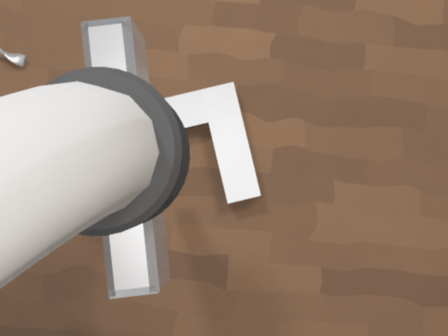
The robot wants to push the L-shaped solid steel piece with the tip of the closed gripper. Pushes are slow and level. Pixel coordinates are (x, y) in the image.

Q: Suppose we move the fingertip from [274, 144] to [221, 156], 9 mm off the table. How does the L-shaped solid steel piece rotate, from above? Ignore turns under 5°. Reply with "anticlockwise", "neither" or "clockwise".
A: clockwise

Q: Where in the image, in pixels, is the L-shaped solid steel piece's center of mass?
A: [218, 134]

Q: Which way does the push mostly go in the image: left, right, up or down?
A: left
